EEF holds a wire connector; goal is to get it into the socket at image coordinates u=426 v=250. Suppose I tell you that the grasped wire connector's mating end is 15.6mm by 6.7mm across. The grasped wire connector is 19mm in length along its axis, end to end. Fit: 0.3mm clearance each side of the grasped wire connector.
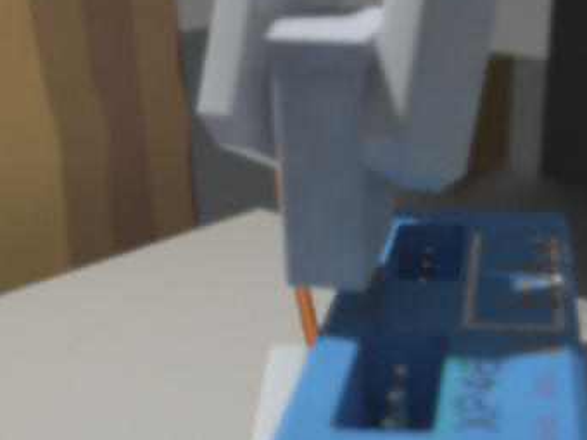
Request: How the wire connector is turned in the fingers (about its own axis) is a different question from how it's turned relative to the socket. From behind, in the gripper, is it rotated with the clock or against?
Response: against

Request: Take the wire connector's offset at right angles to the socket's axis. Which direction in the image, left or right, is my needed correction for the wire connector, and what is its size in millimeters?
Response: Right, 8 mm

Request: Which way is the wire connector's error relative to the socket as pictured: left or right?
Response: Left

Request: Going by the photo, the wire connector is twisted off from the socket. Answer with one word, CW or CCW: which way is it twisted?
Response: CW

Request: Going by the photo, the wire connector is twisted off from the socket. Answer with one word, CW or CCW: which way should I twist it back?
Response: CCW

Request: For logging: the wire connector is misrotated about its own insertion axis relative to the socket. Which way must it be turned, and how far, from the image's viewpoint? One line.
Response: counterclockwise 2 degrees

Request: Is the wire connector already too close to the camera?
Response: Yes
